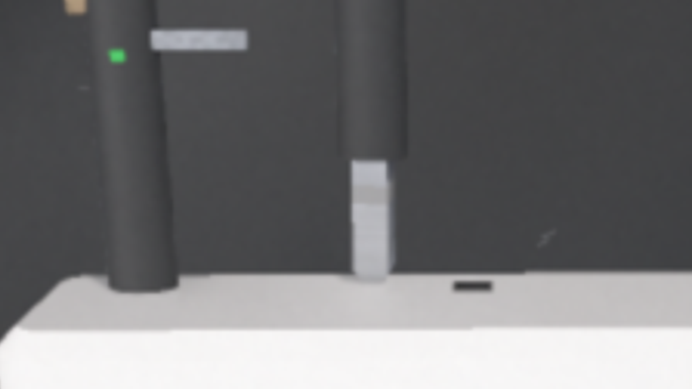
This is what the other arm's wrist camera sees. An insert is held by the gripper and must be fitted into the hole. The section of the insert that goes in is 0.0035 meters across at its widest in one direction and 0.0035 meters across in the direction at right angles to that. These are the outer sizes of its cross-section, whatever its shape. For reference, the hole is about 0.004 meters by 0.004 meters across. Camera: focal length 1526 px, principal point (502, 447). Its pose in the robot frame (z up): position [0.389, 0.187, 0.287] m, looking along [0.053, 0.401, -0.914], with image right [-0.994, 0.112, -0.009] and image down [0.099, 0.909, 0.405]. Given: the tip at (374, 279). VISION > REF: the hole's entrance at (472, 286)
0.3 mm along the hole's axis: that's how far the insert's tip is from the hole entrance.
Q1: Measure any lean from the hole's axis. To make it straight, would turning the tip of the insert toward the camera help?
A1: Yes
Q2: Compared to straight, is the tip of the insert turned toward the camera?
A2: No
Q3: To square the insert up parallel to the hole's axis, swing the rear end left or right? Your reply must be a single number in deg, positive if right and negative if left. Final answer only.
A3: -1
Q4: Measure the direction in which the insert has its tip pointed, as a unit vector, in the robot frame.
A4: [0.13, 0.99, -0.02]
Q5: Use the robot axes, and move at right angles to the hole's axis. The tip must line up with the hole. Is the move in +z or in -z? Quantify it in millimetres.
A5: +z, 1.8 mm
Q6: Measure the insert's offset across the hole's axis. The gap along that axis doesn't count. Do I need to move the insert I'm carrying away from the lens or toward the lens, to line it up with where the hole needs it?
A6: I need to move it toward the lens.
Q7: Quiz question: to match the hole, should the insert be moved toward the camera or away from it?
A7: Toward it
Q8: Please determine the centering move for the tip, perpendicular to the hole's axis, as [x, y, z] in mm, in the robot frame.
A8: [-10.1, 1.0, 1.8]
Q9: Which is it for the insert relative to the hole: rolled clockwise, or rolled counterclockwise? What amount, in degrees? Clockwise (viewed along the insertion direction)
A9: Unclear from this view: somewhere between 34° clockwise and 8° counterclockwise. I'd look again from closer, or from another side.
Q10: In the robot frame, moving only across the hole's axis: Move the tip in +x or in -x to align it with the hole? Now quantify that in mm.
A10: -x, 10.1 mm
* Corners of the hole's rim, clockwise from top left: (453, 281), (492, 281), (492, 290), (452, 291)
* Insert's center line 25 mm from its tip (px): (370, 31)
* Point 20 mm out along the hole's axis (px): (470, 85)
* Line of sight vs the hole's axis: 76°
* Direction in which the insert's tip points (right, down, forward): [-0.02, 0.91, 0.42]
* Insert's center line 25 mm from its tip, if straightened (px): (366, 28)
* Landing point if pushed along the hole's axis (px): (375, 281)
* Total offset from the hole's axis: 10.3 mm
